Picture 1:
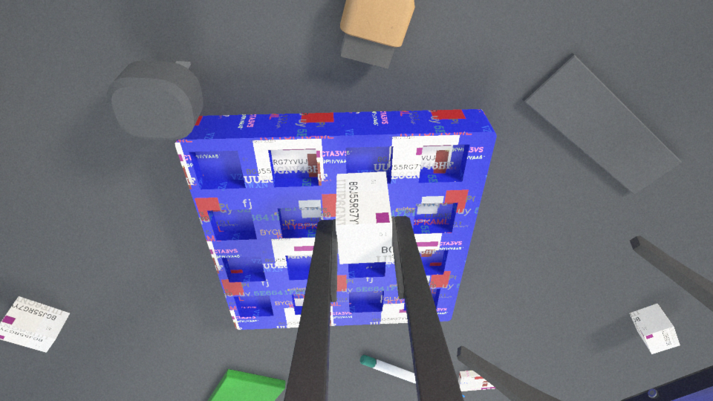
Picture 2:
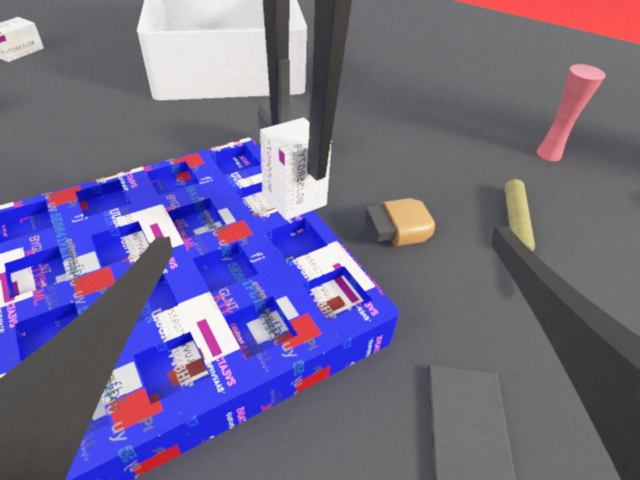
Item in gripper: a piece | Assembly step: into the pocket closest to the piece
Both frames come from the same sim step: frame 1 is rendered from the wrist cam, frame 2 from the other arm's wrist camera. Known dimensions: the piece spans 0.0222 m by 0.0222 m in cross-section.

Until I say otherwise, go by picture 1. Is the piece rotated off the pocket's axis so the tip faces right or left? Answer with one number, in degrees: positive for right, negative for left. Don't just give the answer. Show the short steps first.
Tip at [362, 191]
30 mm back along its center line: [364, 235]
If it were straight, that would be at [366, 237]
The difference has a component of 1.7 px left
At about 2.39 px/mm, that's 1.7 / 2.39 = 0.7 mm
Its back end leans asin(0.7 / 30) = 1° that way, so its tip points right
So: 1

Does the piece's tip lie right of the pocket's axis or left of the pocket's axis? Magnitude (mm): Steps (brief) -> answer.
Tip at [362, 191], pocket at [369, 166]
Gap along the axis ≈ 22.1 mm
Pushed straight in, it lands at [359, 164]
Its miss has a component of 9.2 px left
Scale that way ≈ 1.95 px/mm
Offset = 9.2 / 1.95 = 4.7 mm
So: 4.7 mm left

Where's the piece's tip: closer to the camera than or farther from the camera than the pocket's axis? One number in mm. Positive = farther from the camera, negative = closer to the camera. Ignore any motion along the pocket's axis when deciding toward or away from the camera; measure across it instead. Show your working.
Picture 1: tip at [362, 191], pocket at [369, 166]
Picture 2: tip at [294, 199], pocket at [296, 239]
Let g be the gap along the axis, d the offset away from picture 1's camera, and s the offset to the right in picture 1
s ≈ -4.8 mm
In picture 1 it looks 11.5 mm out along the axis: 0.59 g + 0.81 d + 0.01 s = 11.5
In picture 2 it looks 19.0 mm out along the axis: 0.7 g - 0.4 d - 0.58 s = 19.0
Solving: g = 22.1 mm, d = -1.8 mm
So: -1.8

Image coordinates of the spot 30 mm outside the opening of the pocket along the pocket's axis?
[373, 204]

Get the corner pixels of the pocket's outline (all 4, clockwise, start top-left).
[345, 147], [393, 146], [391, 183], [346, 185]

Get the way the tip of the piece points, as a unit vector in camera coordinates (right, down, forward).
[-0.02, -0.63, 0.78]

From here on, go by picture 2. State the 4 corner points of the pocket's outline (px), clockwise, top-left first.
[264, 232], [305, 217], [328, 245], [286, 262]

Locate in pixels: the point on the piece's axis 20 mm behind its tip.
[294, 164]

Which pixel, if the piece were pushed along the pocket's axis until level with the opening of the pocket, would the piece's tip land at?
[293, 232]

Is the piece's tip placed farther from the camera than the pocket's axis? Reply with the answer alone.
Yes

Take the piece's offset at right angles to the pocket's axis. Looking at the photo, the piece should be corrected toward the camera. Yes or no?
Yes
